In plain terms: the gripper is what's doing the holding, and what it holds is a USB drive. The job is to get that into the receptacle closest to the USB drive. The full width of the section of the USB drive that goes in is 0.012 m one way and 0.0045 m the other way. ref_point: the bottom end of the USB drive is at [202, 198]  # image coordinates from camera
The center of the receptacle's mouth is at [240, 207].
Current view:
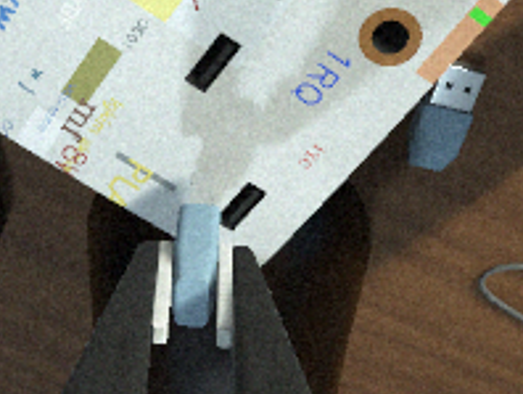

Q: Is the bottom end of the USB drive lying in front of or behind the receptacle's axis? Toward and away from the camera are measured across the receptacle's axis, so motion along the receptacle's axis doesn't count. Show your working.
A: Leading end at [202, 198], receptacle at [240, 207]
Gap along the axis ≈ 3.9 mm
Pushed straight in, it lands at [203, 186]
Its miss has a component of 16.3 px toward the viewer
Scale that way ≈ 4.05 px/mm
Offset = 16.3 / 4.05 = 4.0 mm
Answer: in front
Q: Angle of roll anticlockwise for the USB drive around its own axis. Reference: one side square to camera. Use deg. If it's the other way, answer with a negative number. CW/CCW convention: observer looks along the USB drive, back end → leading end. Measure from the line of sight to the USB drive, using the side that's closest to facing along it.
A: 2
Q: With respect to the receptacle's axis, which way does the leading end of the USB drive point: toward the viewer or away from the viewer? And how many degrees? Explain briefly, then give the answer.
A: If it were straight, the USB drive would be seen about 36° from end-on
It's seen about 34° from end-on
Its back end leans 36 - 34 = 2° toward the viewer, so its leading end points away from the viewer
Answer: 2 degrees away
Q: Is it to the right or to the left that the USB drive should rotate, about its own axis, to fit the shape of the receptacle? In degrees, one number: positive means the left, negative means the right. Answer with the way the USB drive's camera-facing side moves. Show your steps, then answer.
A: Across its leading end, its midline runs from [190, 197] to [213, 199]
Matched to the receptacle, that would run from [192, 192] to [211, 203]
So it's rolled about 32° to the left
Answer: -32
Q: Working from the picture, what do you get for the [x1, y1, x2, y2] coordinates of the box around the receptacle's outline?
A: [213, 181, 267, 231]
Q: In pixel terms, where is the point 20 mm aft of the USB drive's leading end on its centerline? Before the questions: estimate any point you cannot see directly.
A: [196, 261]
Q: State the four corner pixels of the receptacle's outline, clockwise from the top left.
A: [248, 181], [267, 193], [232, 231], [213, 220]
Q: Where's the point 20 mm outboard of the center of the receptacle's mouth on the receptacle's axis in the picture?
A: [235, 271]
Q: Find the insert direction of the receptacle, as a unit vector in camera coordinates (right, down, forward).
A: [0.05, -0.46, 0.89]
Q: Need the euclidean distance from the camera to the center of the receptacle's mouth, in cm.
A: 17.9 cm
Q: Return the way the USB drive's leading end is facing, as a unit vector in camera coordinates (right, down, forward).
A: [0.02, -0.43, 0.90]
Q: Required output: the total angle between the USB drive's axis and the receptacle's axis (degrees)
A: 2
